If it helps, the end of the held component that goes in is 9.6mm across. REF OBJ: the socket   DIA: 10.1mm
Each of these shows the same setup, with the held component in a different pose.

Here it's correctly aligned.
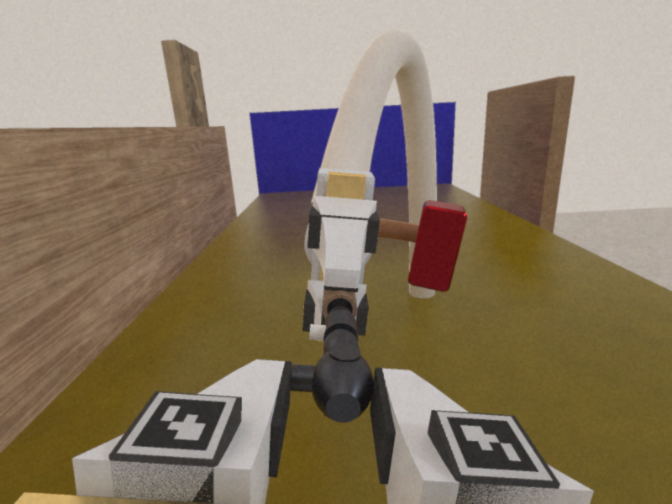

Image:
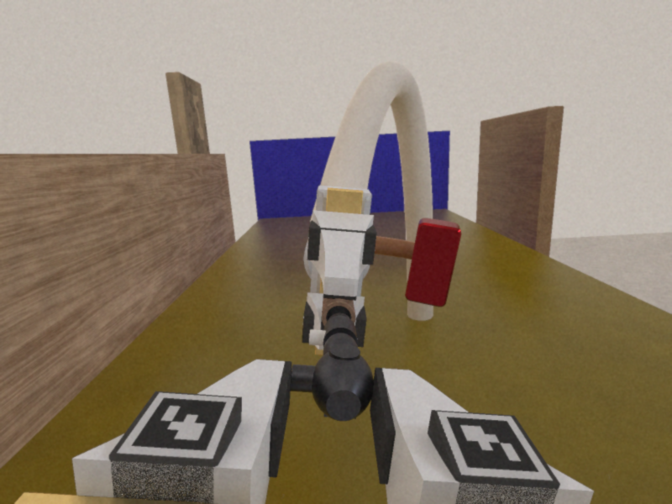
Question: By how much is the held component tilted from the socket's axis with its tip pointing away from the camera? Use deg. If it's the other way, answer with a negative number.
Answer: 0

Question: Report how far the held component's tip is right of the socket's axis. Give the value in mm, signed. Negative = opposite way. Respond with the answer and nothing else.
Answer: 0.2

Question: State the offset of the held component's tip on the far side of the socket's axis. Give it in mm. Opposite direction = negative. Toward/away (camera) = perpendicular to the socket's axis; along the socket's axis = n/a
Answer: -1.4

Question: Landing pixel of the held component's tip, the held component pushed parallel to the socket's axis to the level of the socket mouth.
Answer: x=339, y=314

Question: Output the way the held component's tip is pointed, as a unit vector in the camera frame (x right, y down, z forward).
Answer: [-0.01, -0.20, 0.98]

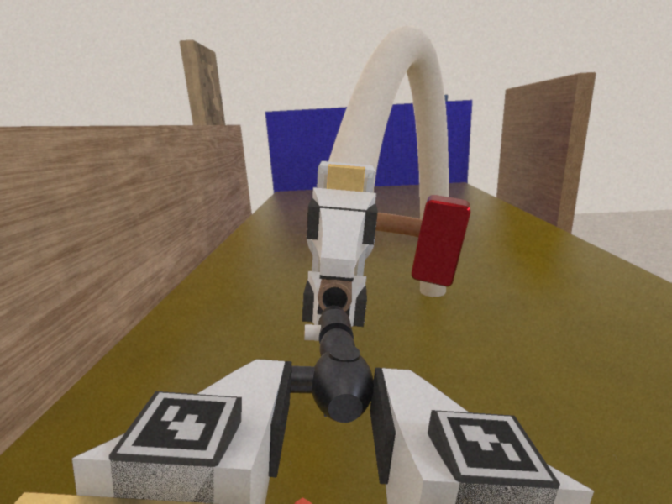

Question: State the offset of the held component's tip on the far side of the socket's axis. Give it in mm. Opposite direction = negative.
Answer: 3.0

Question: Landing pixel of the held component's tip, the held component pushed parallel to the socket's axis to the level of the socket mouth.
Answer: x=334, y=305

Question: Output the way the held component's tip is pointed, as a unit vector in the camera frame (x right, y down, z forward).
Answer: [-0.07, -0.28, 0.96]

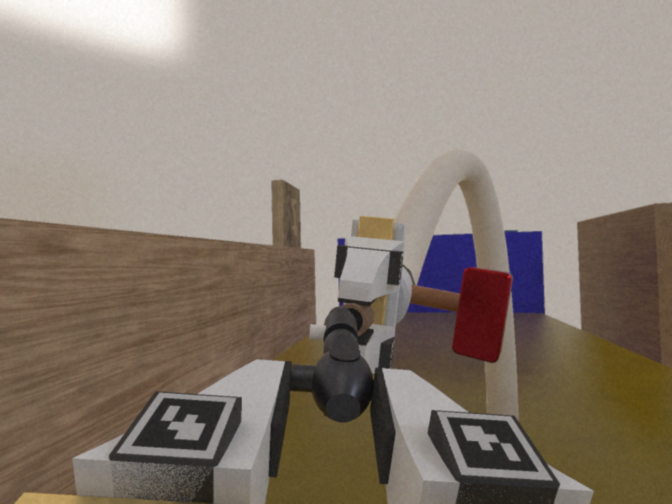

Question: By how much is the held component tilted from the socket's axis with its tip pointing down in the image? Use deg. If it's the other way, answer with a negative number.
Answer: -20

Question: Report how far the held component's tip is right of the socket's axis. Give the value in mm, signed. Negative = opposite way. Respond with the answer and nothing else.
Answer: -2.2

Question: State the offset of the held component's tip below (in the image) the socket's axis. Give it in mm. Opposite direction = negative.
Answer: -2.7

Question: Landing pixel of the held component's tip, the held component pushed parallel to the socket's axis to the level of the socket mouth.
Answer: x=345, y=314

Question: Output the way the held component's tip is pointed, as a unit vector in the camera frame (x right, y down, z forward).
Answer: [0.00, -0.27, 0.96]
